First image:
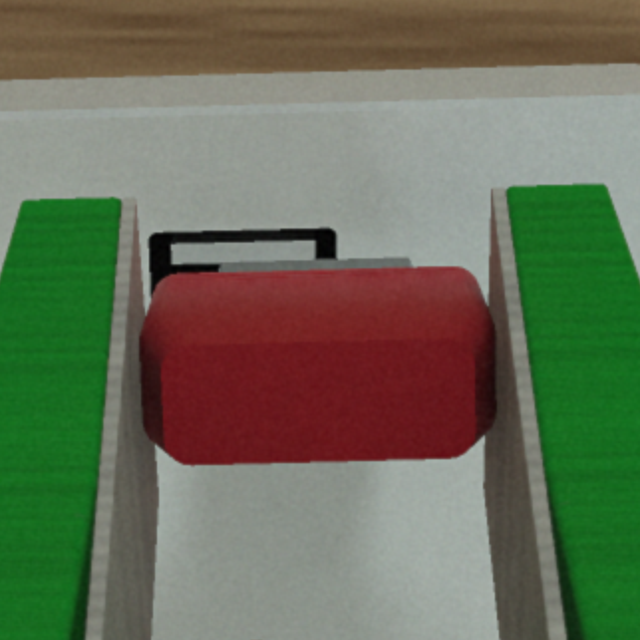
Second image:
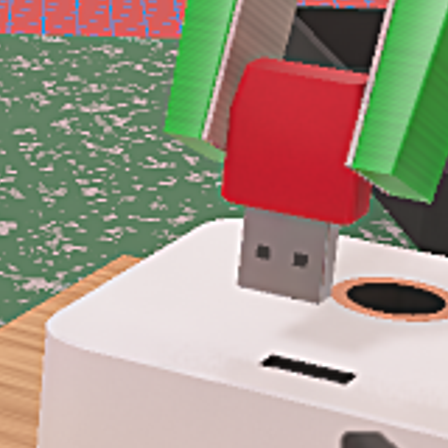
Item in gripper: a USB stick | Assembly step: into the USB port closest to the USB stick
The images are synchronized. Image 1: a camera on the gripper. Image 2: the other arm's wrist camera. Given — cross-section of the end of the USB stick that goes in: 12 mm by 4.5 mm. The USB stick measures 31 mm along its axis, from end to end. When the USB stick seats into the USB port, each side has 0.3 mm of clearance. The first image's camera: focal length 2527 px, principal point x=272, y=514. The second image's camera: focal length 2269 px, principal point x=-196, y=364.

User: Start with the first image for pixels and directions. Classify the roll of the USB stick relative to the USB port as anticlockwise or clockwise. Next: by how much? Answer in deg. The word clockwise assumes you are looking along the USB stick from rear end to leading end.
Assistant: 0 degrees

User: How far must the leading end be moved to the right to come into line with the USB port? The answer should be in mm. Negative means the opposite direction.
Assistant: -4.8

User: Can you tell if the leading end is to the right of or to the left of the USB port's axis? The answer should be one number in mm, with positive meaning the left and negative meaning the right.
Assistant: -4.8

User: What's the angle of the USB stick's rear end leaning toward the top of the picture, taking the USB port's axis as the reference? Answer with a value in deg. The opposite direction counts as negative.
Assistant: 0
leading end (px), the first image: x=316, y=294
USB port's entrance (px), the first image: x=243, y=267
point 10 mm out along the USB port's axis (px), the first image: x=239, y=294
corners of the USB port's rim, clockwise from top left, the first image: x=147, y=232, x=336, y=227, x=338, y=302, x=150, y=307
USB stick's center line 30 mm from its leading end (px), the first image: x=318, y=399
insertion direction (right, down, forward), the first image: [0.01, -0.26, 0.96]
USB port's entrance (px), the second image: x=308, y=369
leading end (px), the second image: x=283, y=291
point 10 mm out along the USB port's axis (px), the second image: x=316, y=300
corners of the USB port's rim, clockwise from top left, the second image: x=257, y=364, x=271, y=354, x=358, y=374, x=345, y=385
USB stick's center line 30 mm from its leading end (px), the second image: x=309, y=76
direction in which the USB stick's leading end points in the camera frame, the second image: [-0.03, 0.93, 0.37]
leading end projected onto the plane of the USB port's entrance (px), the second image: x=275, y=361
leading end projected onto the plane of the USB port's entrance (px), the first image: x=315, y=267

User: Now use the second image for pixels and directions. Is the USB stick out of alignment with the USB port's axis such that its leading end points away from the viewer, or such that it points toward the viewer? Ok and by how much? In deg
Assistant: 0 degrees

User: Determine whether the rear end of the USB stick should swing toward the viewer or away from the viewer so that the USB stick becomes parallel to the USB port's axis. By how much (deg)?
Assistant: 0 degrees
